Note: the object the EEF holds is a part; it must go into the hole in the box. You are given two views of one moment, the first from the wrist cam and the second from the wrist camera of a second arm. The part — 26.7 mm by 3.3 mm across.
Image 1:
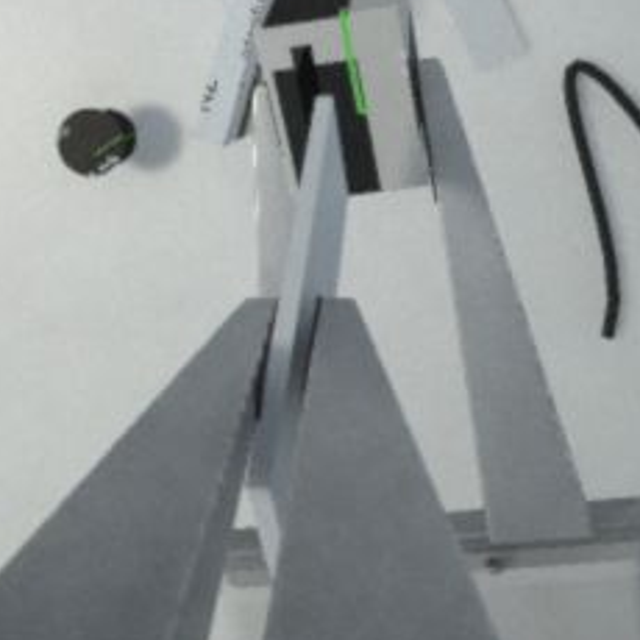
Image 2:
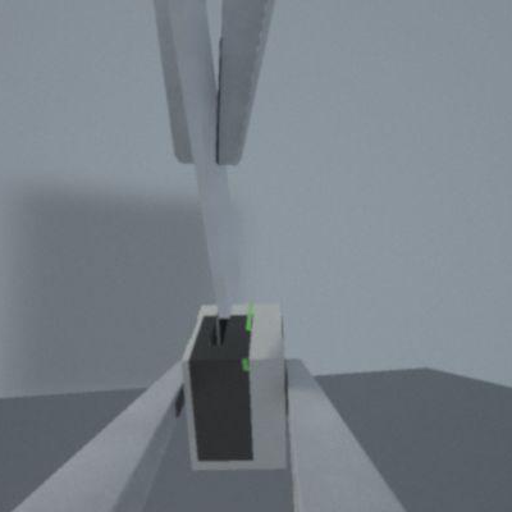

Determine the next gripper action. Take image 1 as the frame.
Swing the part's tail end 11° closer to the camera, pivoting on its tip. Twist it 4° counterclockwise, as seen from its tail end. Shift the part 6.0 mm left and 2.5 mm closer to the camera. Then slide it straight in.
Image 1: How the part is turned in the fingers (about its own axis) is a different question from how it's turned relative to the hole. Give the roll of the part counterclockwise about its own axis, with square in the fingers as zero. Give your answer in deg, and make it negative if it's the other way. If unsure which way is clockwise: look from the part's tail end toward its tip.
5
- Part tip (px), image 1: [332, 148]
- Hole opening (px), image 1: [312, 104]
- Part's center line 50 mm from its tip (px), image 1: [305, 333]
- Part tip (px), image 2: [230, 295]
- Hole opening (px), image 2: [220, 325]
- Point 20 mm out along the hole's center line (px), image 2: [216, 273]
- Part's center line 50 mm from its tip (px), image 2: [209, 147]
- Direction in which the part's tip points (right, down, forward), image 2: [0.07, 0.86, 0.50]
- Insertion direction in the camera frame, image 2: [0.02, 0.94, 0.33]
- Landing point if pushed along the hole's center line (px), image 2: [232, 331]
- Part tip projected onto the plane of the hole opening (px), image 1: [337, 120]
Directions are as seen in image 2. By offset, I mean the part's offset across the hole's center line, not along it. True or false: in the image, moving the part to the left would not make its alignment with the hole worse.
True
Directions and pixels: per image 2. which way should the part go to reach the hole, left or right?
left
